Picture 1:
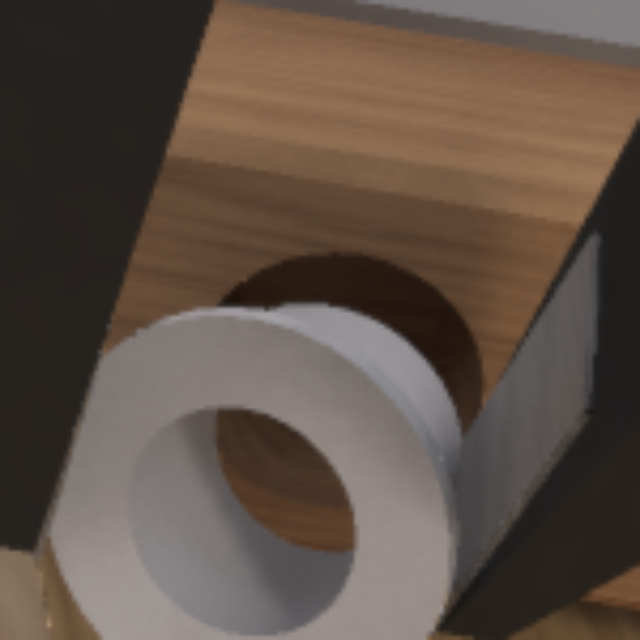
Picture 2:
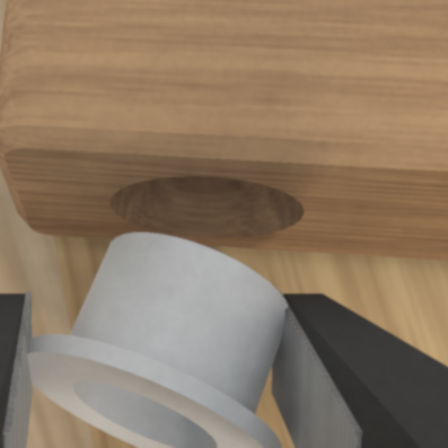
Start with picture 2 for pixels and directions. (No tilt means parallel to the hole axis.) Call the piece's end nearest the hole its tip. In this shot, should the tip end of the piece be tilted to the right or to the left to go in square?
It should be tilted to the left.
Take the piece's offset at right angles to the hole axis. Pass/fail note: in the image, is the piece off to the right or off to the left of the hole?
Off to the left
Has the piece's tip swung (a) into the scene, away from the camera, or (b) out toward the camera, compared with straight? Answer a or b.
a
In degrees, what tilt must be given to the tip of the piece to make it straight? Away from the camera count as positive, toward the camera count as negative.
-8°
